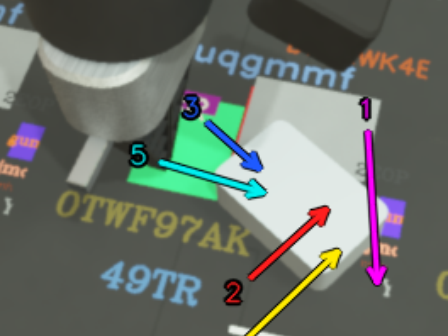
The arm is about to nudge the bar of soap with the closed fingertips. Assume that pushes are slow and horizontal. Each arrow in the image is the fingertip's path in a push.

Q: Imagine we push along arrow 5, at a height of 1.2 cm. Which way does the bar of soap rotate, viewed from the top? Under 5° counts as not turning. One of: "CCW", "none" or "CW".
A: none
